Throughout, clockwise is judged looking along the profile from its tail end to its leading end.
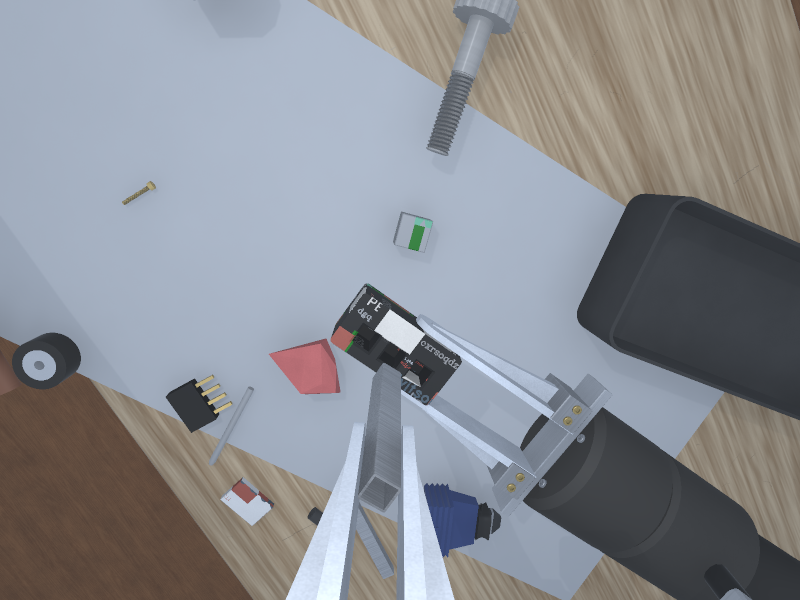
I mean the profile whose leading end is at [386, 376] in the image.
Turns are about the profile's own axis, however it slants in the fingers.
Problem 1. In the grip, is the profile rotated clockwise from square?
Yes
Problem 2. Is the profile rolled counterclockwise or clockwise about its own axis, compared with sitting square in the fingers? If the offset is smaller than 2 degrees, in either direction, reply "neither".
Clockwise
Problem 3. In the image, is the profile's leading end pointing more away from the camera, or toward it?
Away
